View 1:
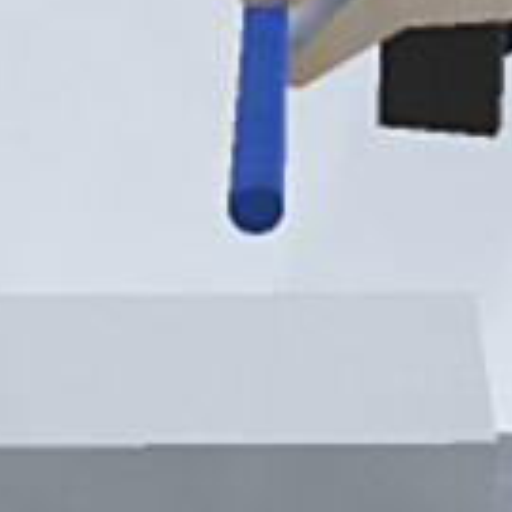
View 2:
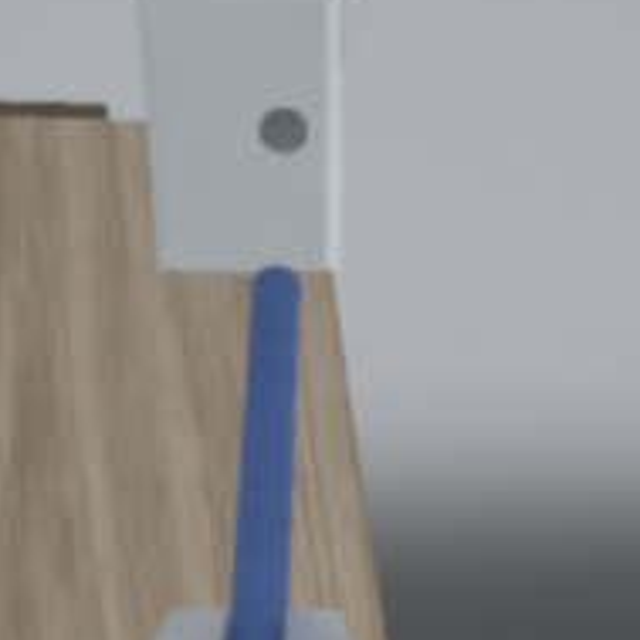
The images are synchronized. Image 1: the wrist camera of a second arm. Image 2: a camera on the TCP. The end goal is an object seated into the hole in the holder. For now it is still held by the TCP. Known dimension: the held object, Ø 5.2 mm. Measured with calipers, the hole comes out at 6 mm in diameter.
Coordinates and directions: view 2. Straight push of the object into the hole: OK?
Yes. It's lined up and straight, so slide it straight in.
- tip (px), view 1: (255, 210)
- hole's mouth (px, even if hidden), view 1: (251, 362)
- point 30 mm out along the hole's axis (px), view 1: (260, 209)
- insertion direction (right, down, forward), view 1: [0.01, 0.54, -0.84]
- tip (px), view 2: (276, 283)
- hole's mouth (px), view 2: (283, 130)
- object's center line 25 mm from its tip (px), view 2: (268, 437)
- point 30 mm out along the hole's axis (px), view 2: (276, 281)
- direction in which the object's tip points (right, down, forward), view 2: [0.01, -0.75, 0.66]
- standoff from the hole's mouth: 0.0298 m
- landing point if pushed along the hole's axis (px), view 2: (283, 134)
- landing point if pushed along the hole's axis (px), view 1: (245, 362)
